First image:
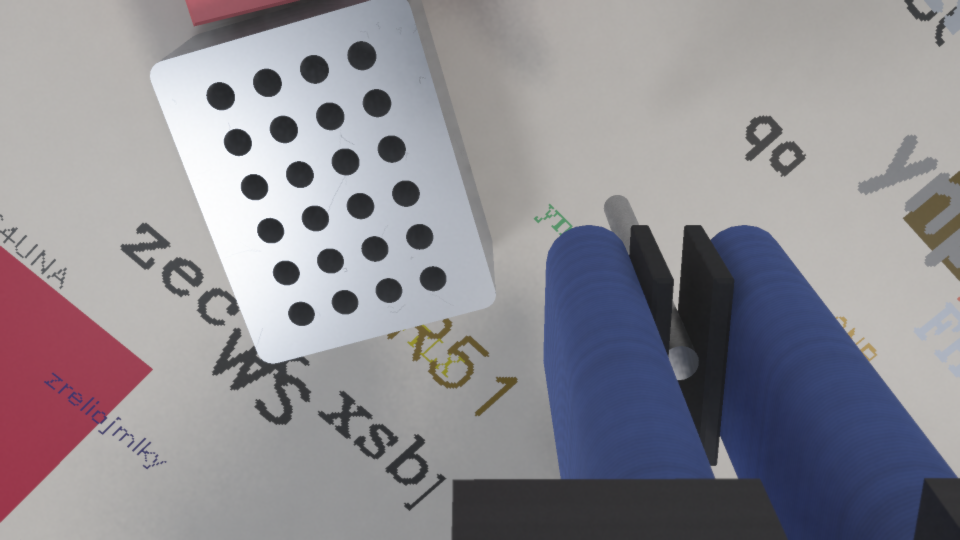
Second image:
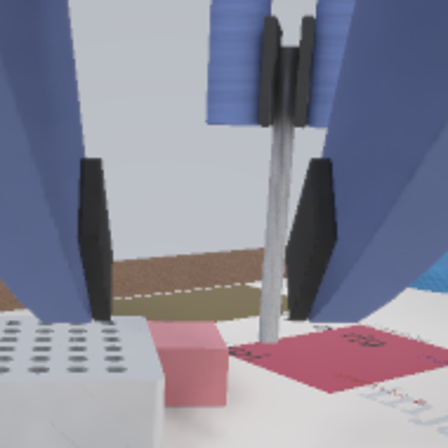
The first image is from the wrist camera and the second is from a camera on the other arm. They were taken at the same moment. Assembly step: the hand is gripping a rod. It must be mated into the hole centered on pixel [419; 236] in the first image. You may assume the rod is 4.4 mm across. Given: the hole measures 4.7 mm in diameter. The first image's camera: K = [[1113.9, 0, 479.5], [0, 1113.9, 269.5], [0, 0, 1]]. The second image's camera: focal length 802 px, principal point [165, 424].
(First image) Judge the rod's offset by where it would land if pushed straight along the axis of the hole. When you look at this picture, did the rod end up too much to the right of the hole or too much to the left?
right

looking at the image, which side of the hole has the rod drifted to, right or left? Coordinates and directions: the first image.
right

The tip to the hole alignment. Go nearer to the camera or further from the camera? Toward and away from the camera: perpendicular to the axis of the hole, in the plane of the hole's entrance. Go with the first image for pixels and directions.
further

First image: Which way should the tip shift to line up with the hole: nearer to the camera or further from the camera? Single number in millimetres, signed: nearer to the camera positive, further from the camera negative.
-2
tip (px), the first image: [616, 207]
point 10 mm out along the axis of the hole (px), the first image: [417, 257]
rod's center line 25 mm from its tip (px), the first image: [638, 260]
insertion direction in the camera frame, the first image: [-0.01, -0.36, 0.93]
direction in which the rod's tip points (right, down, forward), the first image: [-0.01, -0.36, 0.93]
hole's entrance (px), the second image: [114, 358]
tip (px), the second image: [268, 340]
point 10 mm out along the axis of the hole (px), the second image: [114, 314]
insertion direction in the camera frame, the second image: [-0.03, 0.93, 0.36]
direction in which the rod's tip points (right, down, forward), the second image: [-0.03, 0.93, 0.36]
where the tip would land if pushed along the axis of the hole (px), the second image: [266, 361]
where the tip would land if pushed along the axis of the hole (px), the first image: [613, 199]

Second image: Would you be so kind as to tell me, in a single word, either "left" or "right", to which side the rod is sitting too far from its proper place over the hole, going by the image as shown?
right
